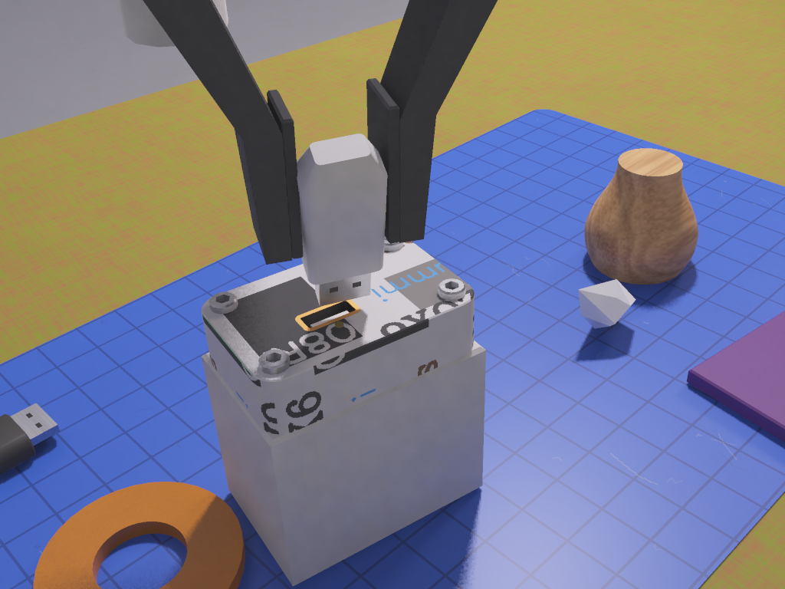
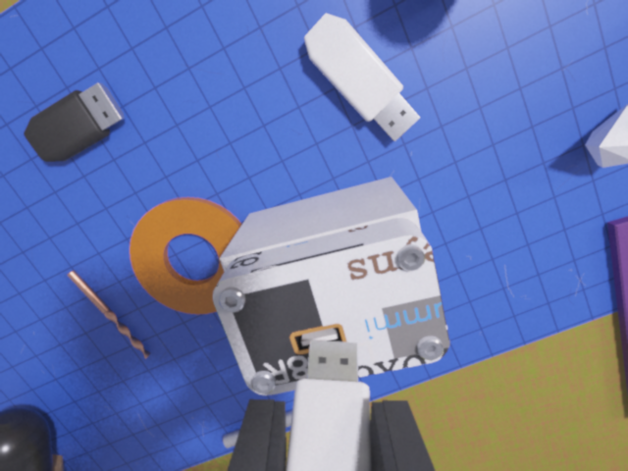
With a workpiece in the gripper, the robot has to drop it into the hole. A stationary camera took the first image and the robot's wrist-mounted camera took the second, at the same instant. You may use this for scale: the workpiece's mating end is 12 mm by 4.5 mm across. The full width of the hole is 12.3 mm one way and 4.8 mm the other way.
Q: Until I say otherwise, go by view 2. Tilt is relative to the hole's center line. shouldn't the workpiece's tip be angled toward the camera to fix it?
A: no

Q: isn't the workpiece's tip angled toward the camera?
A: yes

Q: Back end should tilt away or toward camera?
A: toward

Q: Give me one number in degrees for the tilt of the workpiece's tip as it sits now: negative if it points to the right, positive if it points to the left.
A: -2.3°

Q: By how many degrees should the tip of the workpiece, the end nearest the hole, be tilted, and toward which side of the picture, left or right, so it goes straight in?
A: 2.3° to the left

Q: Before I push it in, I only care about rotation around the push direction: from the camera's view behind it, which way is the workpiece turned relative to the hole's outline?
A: Clockwise

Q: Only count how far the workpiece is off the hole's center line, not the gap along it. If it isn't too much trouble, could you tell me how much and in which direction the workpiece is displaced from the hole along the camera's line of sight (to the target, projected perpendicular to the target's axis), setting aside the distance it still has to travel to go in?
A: 0.9 mm toward the camera

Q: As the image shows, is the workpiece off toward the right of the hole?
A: Yes

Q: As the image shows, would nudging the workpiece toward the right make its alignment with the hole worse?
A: Yes

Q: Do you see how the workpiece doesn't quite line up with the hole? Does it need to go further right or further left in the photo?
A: It needs to go further left.
